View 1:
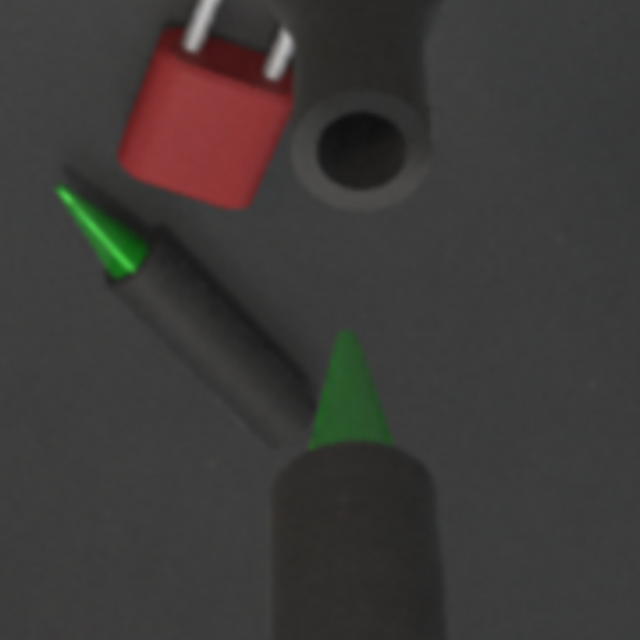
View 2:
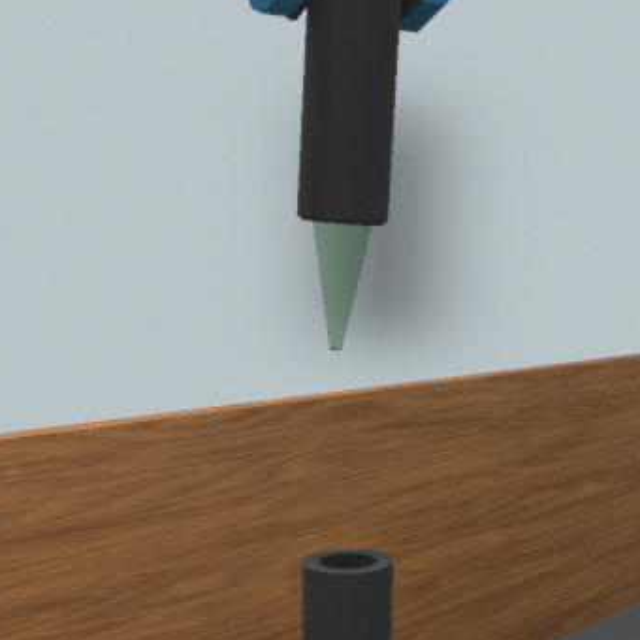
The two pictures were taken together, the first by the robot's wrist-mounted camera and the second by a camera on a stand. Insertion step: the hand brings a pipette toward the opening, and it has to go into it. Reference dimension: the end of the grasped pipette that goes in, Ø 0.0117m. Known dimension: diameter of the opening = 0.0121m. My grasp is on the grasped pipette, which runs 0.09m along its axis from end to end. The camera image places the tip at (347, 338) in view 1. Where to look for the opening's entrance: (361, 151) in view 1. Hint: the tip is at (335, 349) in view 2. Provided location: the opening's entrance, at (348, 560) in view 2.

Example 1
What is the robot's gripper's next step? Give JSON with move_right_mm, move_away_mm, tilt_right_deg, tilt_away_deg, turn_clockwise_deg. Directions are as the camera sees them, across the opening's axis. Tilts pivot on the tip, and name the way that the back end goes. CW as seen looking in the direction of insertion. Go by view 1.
{"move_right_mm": 2.1, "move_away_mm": 2.5, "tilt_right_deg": -1, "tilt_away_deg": -3, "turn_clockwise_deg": 0}
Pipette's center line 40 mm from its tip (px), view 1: (357, 593)
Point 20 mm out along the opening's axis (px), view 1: (363, 238)
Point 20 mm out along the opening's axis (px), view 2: (349, 465)
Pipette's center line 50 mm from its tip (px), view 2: (349, 99)
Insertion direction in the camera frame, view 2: [-0.03, 0.99, 0.11]
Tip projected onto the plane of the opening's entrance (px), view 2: (333, 559)
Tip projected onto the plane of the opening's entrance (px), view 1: (345, 135)

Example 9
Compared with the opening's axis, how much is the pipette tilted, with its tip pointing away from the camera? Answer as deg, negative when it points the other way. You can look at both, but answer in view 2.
3
